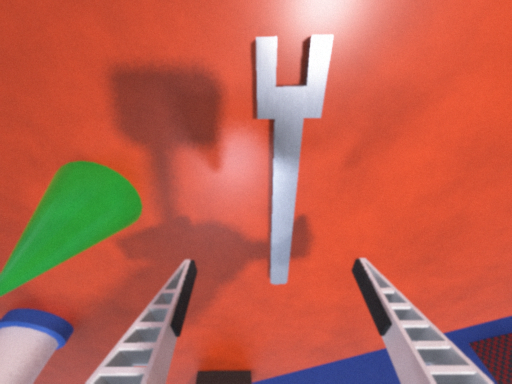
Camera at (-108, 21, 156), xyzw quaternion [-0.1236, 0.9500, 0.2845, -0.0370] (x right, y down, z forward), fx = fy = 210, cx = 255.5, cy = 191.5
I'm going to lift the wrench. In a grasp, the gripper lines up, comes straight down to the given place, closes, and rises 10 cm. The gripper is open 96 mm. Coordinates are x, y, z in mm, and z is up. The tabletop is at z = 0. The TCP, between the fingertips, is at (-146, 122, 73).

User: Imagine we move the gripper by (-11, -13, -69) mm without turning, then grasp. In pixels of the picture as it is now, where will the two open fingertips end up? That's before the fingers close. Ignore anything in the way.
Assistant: (229, 190) and (341, 189)

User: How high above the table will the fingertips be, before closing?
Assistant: 4 mm

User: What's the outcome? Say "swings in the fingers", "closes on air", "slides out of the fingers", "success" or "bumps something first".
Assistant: success
